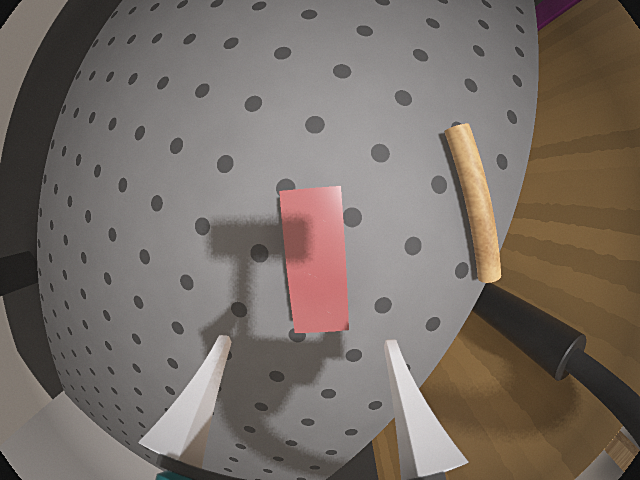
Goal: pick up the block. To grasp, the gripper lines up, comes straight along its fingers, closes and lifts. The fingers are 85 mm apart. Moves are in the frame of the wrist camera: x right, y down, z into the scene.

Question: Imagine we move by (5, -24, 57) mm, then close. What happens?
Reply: It's held firmly, and lifts cleanly.

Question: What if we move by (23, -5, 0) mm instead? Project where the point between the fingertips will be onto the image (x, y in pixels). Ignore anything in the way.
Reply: (348, 335)

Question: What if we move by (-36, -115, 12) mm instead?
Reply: (246, 139)

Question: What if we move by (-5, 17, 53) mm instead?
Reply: (303, 335)

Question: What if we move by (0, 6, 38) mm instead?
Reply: (308, 328)

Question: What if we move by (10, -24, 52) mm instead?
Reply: (323, 283)

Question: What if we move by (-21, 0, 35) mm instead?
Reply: (278, 322)

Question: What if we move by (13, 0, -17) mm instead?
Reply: (331, 359)
